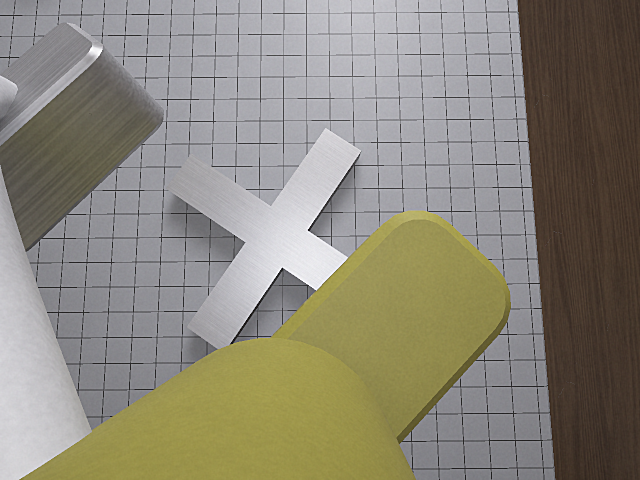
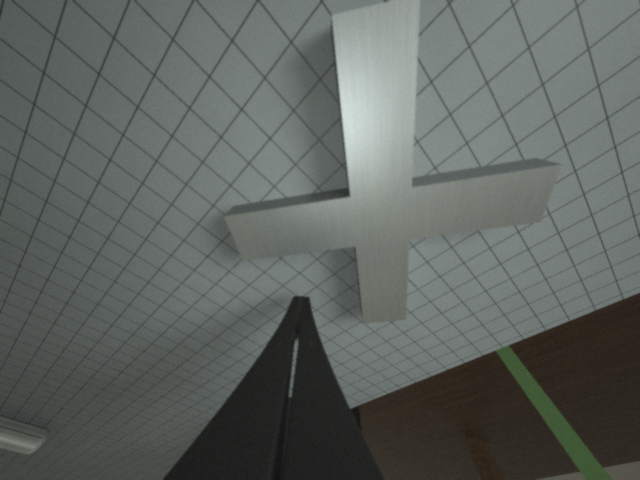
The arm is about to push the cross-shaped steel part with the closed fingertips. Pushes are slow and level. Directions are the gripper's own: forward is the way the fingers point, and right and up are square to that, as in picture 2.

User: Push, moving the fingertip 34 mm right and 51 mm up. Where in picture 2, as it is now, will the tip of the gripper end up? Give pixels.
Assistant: [372, 221]

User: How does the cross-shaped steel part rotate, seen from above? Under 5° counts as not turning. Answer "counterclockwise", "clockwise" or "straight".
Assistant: straight

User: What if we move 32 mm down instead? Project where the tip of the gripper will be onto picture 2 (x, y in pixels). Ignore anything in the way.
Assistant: [302, 333]
